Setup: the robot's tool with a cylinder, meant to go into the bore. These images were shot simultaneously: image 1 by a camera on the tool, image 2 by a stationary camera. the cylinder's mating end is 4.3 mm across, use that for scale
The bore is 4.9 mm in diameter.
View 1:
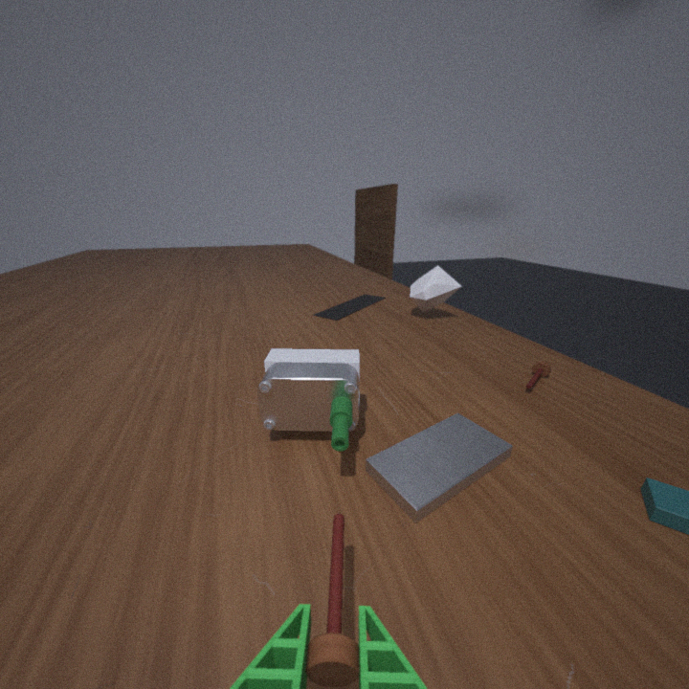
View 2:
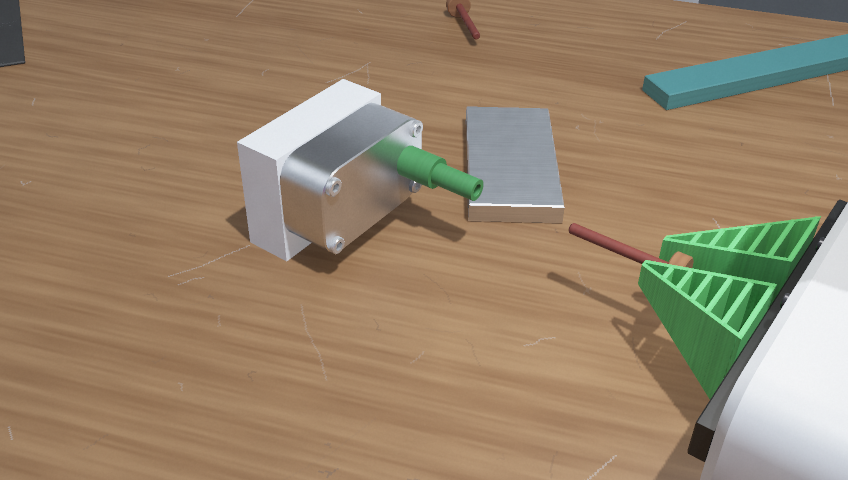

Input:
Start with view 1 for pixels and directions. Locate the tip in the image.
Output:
[339, 516]
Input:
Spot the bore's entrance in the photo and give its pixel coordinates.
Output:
[339, 444]
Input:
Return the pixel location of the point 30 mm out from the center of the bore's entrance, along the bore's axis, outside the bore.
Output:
[337, 493]
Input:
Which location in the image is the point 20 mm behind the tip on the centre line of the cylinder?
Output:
[336, 570]
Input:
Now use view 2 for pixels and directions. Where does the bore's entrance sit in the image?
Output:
[477, 190]
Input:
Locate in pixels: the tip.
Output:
[570, 227]
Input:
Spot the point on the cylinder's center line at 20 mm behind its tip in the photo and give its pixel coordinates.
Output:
[619, 248]
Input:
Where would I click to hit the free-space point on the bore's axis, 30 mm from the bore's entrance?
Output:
[544, 218]
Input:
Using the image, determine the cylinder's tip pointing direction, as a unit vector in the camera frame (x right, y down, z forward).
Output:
[-0.81, -0.37, 0.45]
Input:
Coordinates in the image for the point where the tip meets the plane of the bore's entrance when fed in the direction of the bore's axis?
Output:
[478, 188]
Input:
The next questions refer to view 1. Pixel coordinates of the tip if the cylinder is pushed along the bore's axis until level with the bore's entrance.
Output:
[342, 444]
